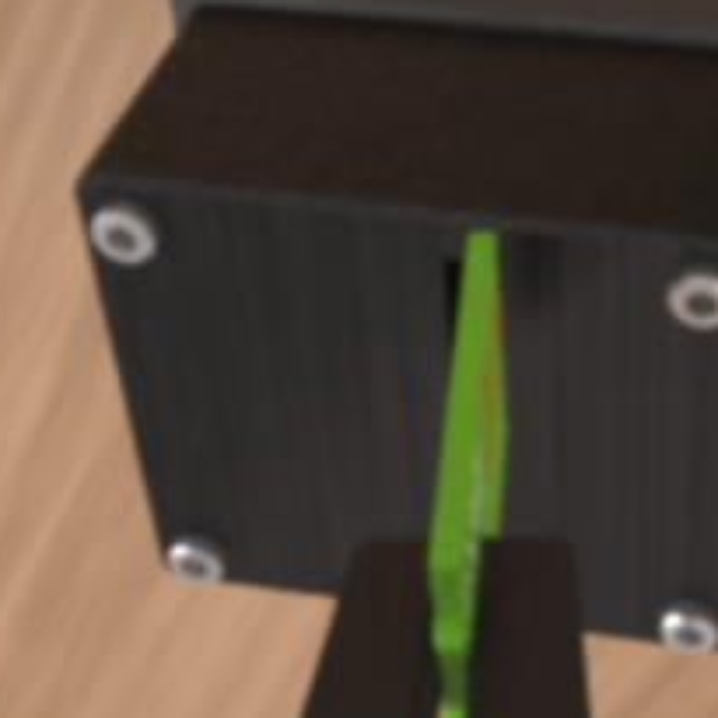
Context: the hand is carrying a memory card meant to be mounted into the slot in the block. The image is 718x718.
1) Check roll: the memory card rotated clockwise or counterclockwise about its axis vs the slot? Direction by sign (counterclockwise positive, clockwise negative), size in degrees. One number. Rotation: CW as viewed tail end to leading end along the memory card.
0
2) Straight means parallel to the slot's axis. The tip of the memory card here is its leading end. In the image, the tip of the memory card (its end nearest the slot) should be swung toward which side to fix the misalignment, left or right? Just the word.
right
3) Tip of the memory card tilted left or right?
Left
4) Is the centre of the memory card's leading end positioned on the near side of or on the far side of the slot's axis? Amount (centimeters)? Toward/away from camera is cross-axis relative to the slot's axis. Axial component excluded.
near side, 1.22 cm
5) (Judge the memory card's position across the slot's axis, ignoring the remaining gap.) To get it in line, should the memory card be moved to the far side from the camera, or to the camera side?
To the far side from the camera, 12.2 mm.
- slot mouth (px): (464, 361)
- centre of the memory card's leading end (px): (488, 334)
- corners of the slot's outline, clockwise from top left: (440, 261), (473, 265), (485, 452), (455, 448)
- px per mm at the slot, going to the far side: 7.2
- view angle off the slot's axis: 49 degrees
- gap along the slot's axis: 0.70 cm
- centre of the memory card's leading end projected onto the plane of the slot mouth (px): (505, 278)
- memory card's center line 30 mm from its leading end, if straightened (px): (393, 646)
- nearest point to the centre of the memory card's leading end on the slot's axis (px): (445, 418)
